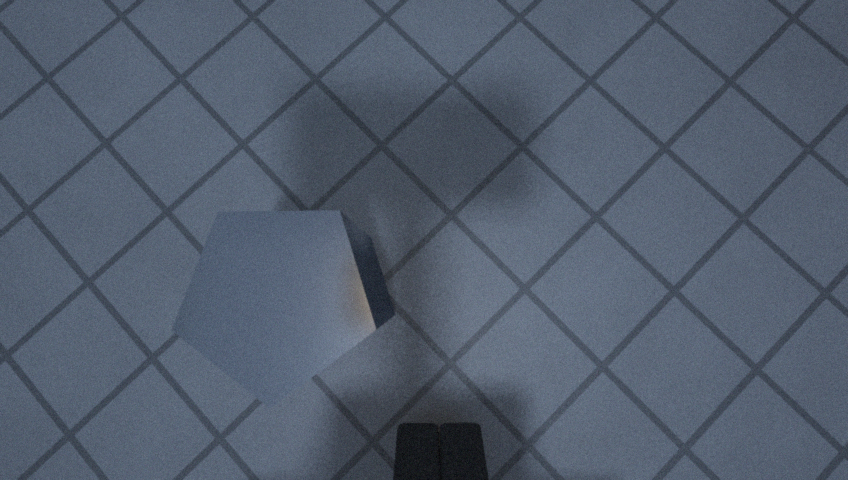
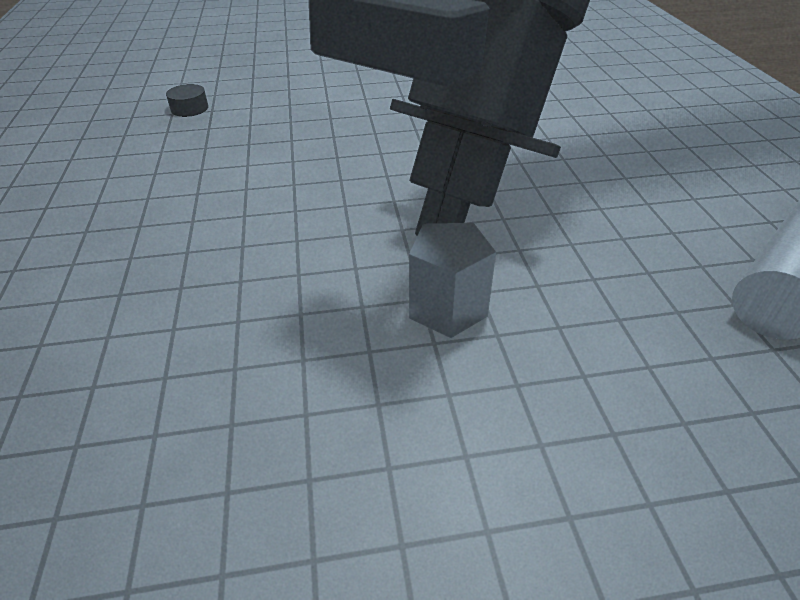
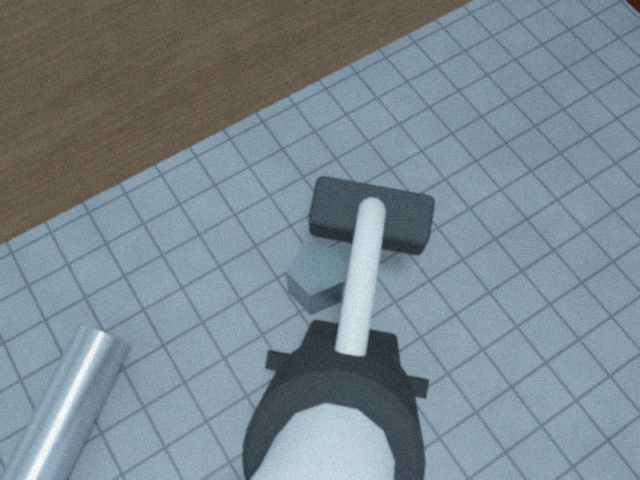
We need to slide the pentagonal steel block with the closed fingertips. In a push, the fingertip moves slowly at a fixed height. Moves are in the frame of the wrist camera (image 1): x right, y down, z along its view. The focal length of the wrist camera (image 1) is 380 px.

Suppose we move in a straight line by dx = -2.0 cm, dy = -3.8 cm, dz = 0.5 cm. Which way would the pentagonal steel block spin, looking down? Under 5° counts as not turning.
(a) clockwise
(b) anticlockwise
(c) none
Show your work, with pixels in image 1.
The push goes from (438, 439) to (366, 291).
In image 1, it goes mostly up.
The center of mass is at (308, 294). Projected to the push's height, it's at (326, 293).
The push's line passes right of the center of mass.
Pushing up, right of the center of mass, turns it counterclockwise.
Answer: b

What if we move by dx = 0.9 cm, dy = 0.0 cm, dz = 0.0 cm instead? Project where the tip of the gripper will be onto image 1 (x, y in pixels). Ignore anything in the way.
(472, 439)
